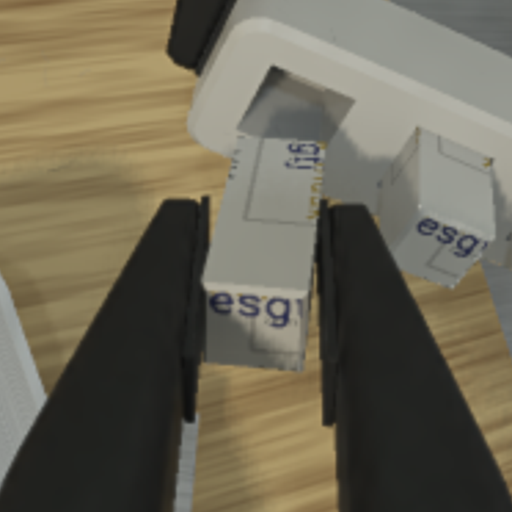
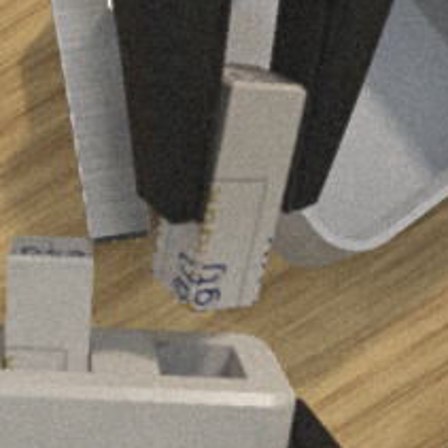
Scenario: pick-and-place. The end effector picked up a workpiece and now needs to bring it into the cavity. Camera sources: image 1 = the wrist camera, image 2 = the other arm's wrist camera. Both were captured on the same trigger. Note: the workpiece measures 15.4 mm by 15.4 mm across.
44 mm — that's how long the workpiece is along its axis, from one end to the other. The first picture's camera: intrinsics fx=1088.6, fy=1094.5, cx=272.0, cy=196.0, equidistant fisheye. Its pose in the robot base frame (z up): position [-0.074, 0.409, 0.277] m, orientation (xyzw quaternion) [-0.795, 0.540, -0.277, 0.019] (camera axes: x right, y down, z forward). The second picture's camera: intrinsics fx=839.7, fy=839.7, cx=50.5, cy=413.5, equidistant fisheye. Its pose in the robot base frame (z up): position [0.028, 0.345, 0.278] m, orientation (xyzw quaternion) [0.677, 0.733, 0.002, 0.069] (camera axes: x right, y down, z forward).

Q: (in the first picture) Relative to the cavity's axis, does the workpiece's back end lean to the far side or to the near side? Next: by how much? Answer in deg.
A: near side, 10°
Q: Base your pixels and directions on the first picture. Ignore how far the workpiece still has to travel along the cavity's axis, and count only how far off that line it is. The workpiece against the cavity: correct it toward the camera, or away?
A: toward the camera
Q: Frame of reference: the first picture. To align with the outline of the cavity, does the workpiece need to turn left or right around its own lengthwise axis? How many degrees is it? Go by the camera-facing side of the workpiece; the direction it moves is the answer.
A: right, 23°
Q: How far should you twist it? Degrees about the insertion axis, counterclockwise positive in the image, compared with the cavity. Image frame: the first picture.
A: -23
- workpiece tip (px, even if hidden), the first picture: (280, 174)
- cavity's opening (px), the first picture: (294, 115)
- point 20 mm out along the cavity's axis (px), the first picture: (285, 187)
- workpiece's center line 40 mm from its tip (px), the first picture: (256, 313)
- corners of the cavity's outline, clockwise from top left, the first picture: (271, 64), (356, 99), (316, 162), (235, 129)
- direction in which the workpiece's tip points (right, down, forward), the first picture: [0.10, -0.53, 0.84]
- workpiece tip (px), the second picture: (201, 292)
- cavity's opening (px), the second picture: (198, 359)
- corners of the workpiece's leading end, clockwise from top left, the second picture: (155, 278), (213, 274), (248, 306), (188, 312)
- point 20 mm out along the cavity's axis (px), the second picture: (209, 261)
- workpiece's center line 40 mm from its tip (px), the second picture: (242, 95)
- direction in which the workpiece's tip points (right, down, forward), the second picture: [-0.10, 0.80, 0.59]
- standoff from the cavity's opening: 12.6 mm
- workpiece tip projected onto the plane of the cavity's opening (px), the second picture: (195, 351)
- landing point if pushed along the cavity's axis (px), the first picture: (286, 130)
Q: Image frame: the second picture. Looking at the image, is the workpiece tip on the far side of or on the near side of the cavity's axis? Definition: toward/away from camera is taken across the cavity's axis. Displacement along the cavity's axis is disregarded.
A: far side
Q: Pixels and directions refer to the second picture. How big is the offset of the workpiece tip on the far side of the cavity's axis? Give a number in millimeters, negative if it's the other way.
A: 3.9
